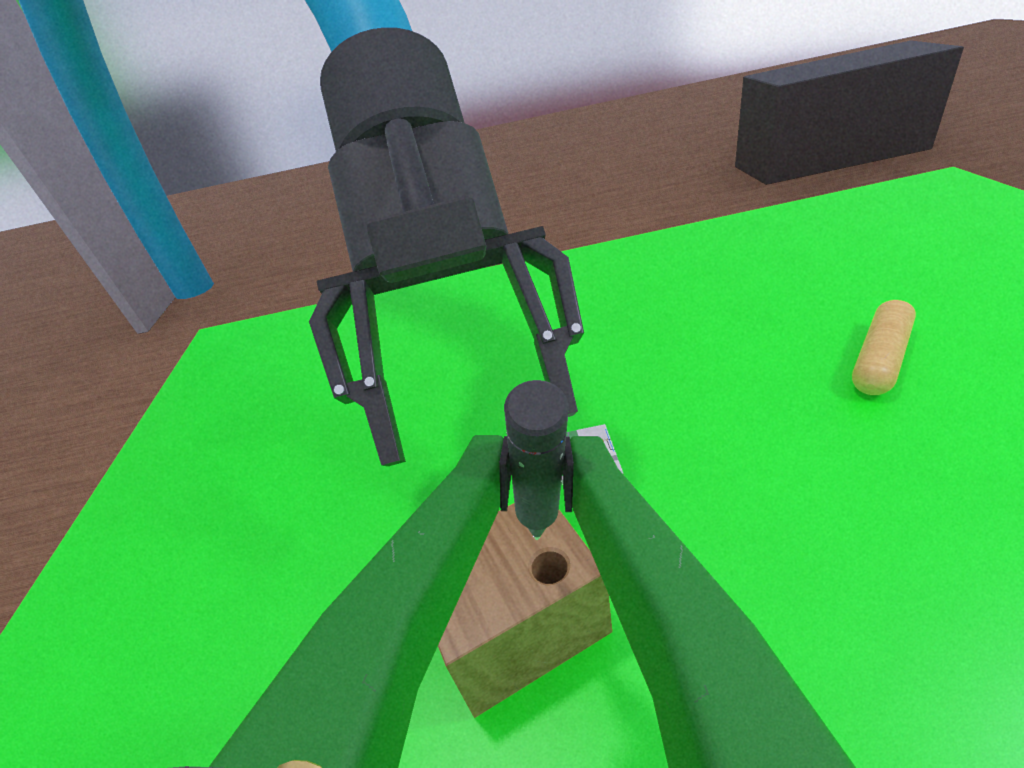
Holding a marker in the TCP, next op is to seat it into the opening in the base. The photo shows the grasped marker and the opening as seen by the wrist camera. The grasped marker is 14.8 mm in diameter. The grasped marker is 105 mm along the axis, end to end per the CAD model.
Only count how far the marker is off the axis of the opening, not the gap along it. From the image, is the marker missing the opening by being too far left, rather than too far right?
Yes
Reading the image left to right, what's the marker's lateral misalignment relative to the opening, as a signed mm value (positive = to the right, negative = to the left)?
-2 mm
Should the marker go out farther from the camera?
Yes
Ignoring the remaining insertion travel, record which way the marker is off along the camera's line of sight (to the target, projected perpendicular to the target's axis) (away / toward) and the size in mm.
Toward, 3 mm
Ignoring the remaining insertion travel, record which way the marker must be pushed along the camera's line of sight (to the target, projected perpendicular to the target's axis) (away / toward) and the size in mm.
Away, 3 mm
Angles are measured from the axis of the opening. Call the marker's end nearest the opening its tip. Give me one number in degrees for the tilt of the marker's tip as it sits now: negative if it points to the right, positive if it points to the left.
+4°
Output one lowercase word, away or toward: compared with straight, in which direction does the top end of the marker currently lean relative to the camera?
toward
